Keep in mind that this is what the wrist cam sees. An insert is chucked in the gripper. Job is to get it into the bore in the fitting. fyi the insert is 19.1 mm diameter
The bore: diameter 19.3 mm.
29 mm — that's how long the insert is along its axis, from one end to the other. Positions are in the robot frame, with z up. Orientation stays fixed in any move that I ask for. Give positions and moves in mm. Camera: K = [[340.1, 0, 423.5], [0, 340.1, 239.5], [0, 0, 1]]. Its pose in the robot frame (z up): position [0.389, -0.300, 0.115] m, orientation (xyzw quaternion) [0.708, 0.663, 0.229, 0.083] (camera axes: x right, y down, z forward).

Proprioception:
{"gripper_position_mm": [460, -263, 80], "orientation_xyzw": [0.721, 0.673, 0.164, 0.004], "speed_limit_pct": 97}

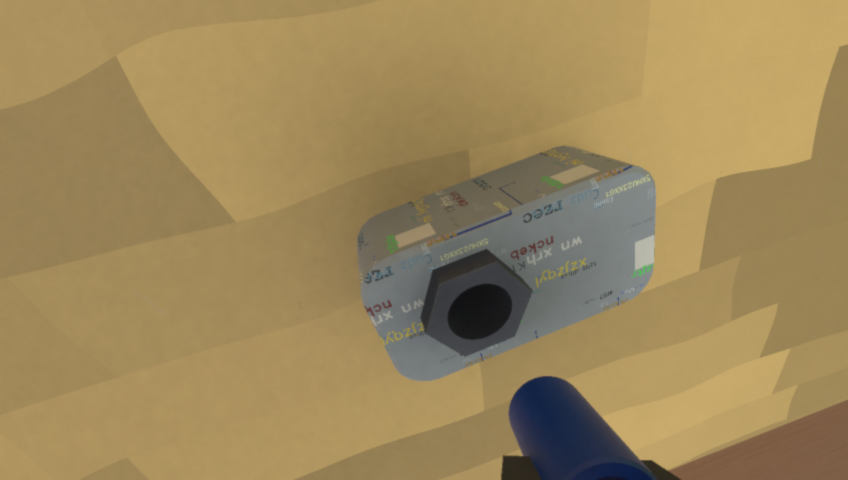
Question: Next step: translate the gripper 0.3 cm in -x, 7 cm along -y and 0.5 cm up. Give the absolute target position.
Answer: [457, -333, 85]

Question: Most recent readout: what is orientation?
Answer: [0.721, 0.673, 0.164, 0.004]
